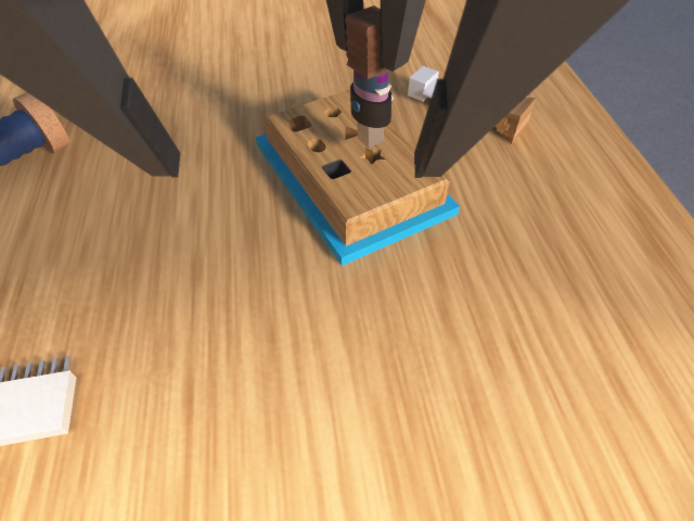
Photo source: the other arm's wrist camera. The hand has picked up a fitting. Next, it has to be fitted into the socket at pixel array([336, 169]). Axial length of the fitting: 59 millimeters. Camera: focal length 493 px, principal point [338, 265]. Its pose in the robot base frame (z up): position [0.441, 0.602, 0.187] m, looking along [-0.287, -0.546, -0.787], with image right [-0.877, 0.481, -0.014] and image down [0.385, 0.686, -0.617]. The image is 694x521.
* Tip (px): [370, 139]
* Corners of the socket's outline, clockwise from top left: [321, 166], [340, 159], [351, 171], [331, 179]
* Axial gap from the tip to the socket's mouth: 12 mm
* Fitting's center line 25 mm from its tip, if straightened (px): [372, 94]
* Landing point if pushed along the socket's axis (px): [369, 158]

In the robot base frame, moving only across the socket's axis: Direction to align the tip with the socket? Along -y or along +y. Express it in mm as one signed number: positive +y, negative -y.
-2

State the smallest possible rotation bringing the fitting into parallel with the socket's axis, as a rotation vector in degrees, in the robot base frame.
[-2, -1, 0]

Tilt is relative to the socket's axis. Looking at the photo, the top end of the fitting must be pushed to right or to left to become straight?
right

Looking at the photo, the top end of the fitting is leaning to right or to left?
left

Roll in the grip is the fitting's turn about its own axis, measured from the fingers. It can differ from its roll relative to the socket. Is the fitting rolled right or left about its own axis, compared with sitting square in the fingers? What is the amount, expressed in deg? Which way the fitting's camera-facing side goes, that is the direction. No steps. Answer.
11 degrees left

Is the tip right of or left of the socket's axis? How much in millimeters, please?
17 mm right

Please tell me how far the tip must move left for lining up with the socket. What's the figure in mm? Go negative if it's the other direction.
+17

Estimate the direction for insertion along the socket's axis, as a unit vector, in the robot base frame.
[0.00, 0.00, -1.00]

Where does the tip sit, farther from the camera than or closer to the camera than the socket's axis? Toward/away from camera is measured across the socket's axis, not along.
Farther

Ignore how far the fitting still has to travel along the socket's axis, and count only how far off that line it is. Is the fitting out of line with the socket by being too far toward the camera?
No

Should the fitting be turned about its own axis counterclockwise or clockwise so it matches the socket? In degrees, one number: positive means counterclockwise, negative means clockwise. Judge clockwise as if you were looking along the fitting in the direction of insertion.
-6

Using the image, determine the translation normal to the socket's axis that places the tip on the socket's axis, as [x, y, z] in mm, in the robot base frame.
[18.6, -1.5, 0.0]
